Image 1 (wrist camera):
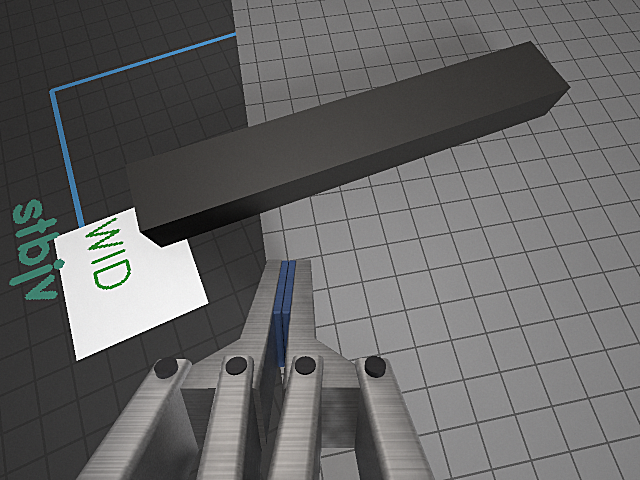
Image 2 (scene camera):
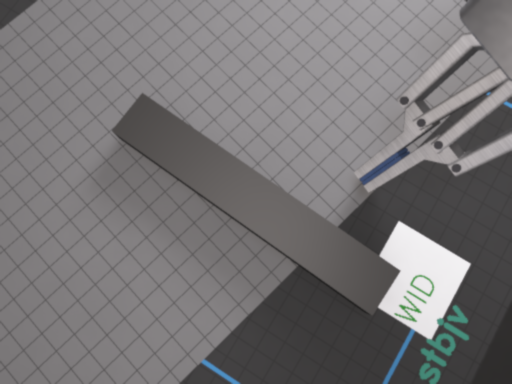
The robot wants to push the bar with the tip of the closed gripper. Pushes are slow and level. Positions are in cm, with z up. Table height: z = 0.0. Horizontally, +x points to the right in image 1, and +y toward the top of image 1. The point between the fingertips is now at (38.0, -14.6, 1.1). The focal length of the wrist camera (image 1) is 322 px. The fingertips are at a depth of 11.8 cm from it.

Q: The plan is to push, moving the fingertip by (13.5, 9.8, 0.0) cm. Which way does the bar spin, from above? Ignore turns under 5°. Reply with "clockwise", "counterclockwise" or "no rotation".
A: no rotation
